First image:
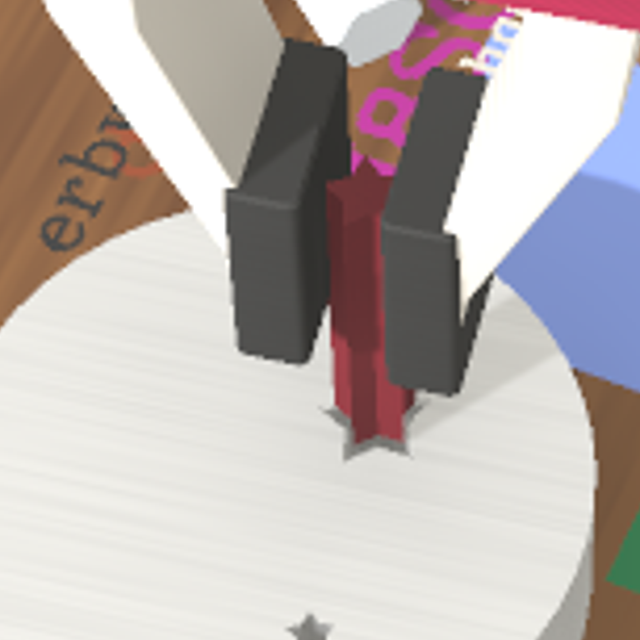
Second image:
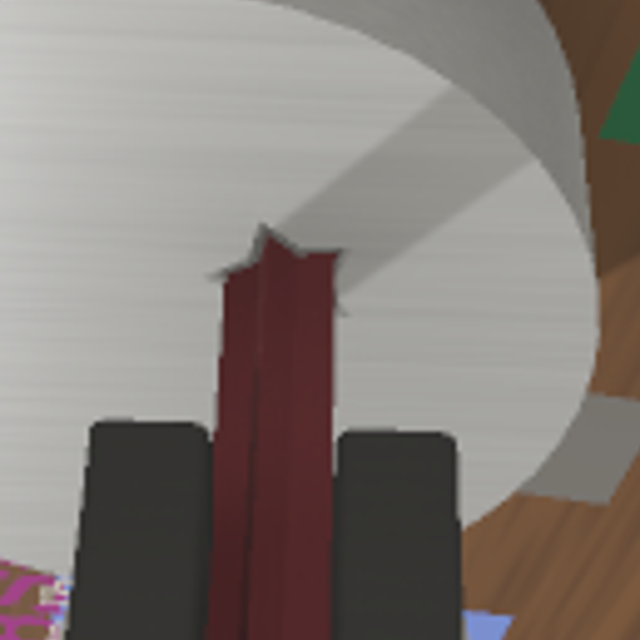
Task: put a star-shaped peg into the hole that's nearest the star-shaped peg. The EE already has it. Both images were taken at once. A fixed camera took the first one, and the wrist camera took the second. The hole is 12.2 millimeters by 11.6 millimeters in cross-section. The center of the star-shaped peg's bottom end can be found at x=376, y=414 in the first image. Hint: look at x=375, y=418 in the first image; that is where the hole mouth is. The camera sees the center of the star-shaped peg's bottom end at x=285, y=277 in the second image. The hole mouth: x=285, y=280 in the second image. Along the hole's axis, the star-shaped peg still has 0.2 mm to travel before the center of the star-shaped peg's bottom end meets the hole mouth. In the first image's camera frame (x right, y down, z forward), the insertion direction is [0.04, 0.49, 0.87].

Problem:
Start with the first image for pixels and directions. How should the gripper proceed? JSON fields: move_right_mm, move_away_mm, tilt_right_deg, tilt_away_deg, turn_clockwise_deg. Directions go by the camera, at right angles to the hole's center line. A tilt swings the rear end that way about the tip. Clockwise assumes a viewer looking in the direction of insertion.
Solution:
{"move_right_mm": -0.2, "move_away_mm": -0.5, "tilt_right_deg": 0, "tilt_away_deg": 0, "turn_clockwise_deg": 0}
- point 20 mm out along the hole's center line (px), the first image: x=371, y=332
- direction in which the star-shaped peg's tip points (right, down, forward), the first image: [0.04, 0.49, 0.87]
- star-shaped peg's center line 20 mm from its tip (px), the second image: x=278, y=455
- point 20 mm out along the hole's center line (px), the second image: x=278, y=458
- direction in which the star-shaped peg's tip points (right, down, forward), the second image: [0.02, -0.84, 0.54]
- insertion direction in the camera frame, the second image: [0.02, -0.84, 0.54]
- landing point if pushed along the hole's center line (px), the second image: x=285, y=276
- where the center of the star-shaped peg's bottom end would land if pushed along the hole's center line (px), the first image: x=376, y=415
